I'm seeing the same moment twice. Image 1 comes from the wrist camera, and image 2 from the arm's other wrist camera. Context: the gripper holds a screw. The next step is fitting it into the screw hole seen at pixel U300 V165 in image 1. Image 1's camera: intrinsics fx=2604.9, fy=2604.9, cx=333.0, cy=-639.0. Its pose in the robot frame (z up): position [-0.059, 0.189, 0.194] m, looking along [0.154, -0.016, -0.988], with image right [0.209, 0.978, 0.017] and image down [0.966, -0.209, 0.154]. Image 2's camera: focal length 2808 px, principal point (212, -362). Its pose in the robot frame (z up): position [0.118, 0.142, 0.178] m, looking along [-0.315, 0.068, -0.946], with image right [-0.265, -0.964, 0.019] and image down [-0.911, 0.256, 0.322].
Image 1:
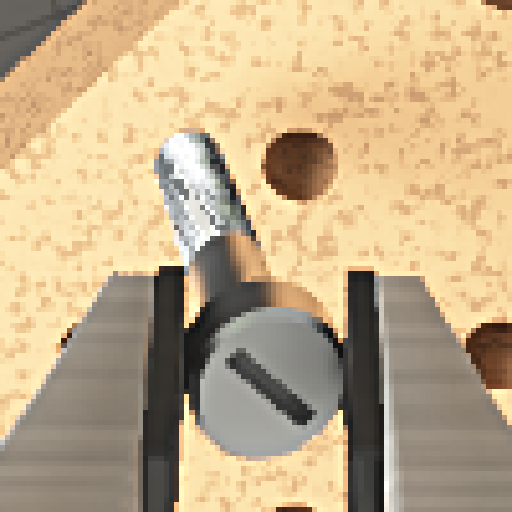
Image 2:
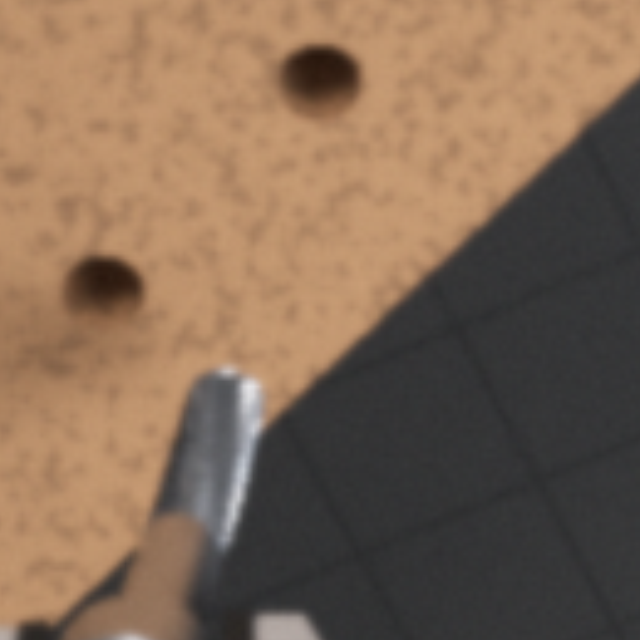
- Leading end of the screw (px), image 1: (188, 162)
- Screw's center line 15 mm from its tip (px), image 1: (227, 268)
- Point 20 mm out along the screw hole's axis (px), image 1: (301, 309)
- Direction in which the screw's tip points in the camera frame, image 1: [-0.22, -0.15, 0.96]
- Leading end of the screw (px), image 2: (226, 399)
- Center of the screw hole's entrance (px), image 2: (103, 292)
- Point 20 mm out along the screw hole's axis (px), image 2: (96, 478)
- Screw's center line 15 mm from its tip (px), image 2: (181, 549)
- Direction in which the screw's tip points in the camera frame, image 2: [0.18, -0.33, 0.93]
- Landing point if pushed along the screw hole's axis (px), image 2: (224, 335)
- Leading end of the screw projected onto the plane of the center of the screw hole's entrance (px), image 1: (192, 116)

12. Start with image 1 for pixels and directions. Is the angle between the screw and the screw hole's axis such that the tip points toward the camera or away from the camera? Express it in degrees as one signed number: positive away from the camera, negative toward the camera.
0.5

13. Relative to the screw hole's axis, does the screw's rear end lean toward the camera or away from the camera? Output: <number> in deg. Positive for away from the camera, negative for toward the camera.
-0.5

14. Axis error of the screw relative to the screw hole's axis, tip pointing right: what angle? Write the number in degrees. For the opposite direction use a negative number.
-11.5

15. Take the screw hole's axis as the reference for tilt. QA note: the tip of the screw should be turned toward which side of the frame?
Right

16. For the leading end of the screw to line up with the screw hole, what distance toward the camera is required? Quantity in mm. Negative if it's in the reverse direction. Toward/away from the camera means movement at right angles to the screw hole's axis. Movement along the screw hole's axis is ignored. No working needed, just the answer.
-3

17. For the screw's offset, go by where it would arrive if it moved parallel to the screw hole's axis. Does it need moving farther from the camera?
Yes.

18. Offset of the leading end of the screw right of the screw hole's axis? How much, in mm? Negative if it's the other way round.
-8

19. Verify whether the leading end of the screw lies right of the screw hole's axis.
No

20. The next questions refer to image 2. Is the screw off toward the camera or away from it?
away
